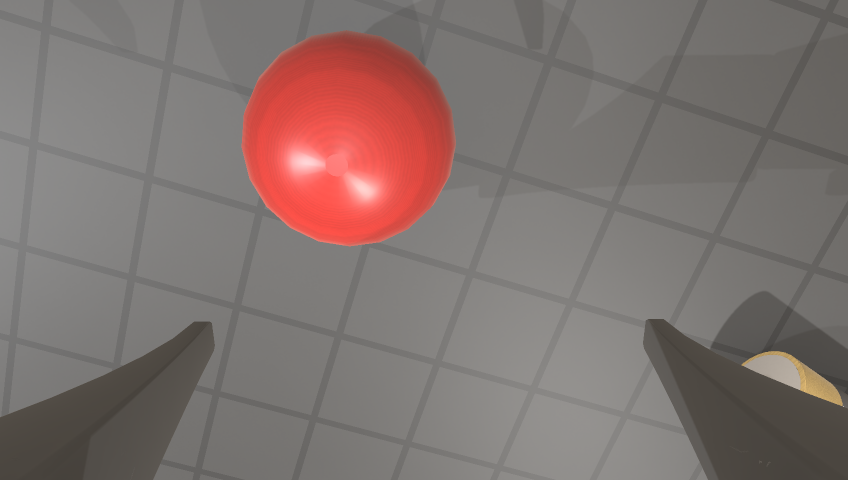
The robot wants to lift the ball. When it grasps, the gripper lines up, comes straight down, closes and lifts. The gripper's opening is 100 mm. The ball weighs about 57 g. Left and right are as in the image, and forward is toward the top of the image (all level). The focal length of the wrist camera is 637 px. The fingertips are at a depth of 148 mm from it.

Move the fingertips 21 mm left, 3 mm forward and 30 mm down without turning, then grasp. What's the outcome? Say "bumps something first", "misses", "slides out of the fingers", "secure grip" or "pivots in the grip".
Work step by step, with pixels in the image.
Open fingertips: (171, 272) and (534, 270)
Their height above the table: 38 mm
Way in: clear.
Between the pads: nothing. They close 4 mm to the side of it.
Answer: misses
